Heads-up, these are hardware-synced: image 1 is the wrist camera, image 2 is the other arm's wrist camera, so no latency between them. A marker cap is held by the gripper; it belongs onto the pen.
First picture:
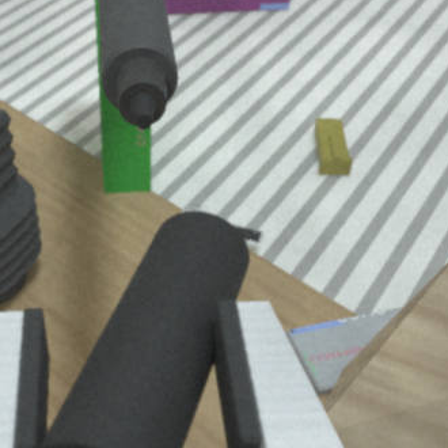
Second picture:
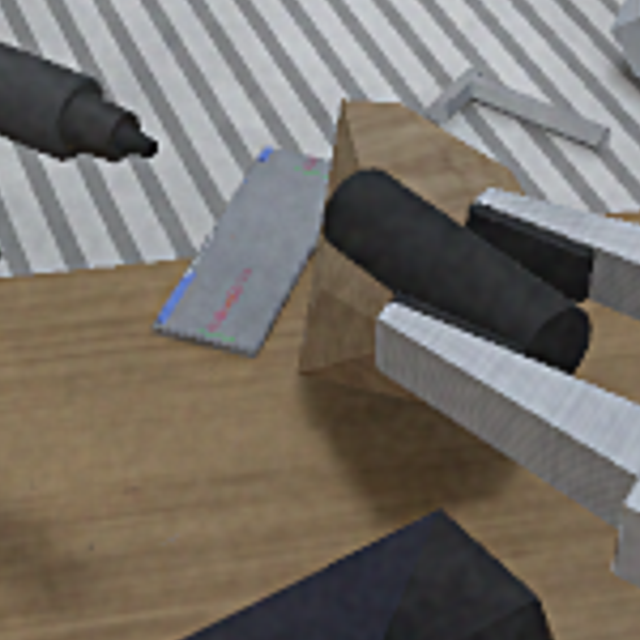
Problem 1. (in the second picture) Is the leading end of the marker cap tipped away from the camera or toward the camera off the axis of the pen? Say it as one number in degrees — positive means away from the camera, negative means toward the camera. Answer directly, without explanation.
18
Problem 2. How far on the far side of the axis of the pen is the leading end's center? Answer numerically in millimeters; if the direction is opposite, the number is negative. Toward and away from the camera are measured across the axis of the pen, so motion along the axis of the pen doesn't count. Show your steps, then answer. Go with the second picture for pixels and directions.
The second picture: leading end at (357, 207), pen at (153, 149)
The first picture: leading end at (201, 252), pen at (144, 122)
Let g be the gap along the axis, d the offset away from the second picture's camera, and s the offset downward in the second picture
s ≈ -3.1 mm
In the second picture it looks 29.7 mm out along the axis: 0.87 g + 0.49 d = 29.7
In the first picture it looks 5.7 mm across the axis (right is positive): 0.64 d - 0.77 s = 5.7
Solving: g = 31.2 mm, d = 5.2 mm
=> 5.2
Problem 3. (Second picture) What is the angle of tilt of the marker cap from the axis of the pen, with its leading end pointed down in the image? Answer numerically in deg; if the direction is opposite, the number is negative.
-11
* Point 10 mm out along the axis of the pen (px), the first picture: (148, 156)
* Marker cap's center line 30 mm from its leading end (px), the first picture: (130, 410)
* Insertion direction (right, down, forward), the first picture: [-0.02, -0.71, 0.70]
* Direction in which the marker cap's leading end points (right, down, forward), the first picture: [0.34, -0.62, 0.71]
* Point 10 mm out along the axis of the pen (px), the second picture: (209, 172)
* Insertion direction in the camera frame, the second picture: [-0.88, -0.30, 0.36]
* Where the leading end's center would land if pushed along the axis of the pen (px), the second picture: (177, 136)
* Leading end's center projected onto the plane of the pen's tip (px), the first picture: (180, 128)
